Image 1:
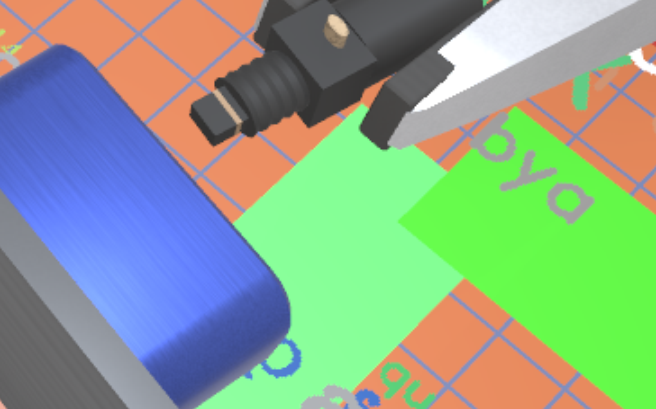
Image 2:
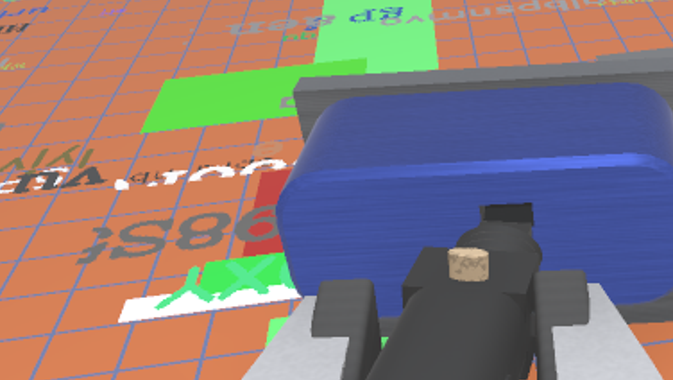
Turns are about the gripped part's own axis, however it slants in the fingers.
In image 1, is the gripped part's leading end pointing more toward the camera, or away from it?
Toward

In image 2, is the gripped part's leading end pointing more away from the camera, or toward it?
Away

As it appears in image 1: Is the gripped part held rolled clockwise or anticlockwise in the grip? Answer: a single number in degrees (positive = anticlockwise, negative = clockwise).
0.9
